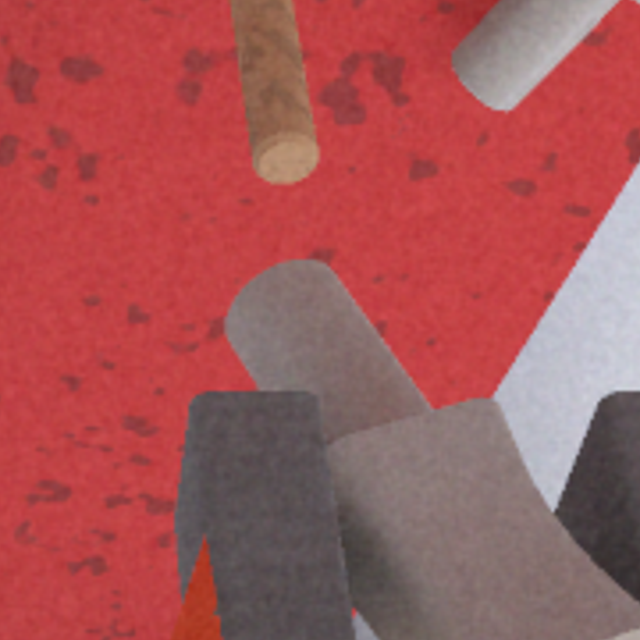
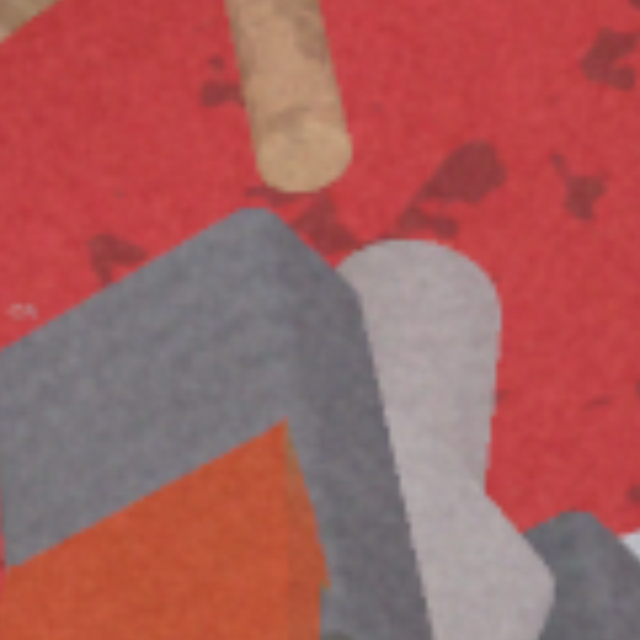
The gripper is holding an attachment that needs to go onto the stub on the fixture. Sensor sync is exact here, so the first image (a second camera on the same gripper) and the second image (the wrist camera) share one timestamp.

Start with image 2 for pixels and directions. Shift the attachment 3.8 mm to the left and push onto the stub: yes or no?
No. Tilt the attachment's tail end 12° to the right and 15° away from the viewer, pivoting on its leading end. Then make that move, and slide it straight on.
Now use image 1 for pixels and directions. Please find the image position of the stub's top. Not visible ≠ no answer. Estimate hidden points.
[286, 163]
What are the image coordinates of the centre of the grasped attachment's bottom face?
[281, 307]
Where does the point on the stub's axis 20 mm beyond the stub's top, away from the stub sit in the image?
[314, 340]
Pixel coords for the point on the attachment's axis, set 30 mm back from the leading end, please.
[462, 573]
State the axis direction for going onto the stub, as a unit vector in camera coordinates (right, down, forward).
[-0.06, -0.79, 0.60]
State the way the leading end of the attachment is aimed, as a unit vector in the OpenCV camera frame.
[-0.37, -0.69, 0.62]
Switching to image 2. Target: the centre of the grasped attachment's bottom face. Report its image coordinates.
[408, 312]
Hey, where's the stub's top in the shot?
[305, 165]
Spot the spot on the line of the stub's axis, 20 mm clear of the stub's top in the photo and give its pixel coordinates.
[360, 426]
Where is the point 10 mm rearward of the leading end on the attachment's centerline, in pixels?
[393, 423]
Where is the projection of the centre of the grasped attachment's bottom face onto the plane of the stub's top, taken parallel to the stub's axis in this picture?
[370, 146]
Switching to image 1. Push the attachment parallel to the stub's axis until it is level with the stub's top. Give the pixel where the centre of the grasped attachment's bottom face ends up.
[264, 195]
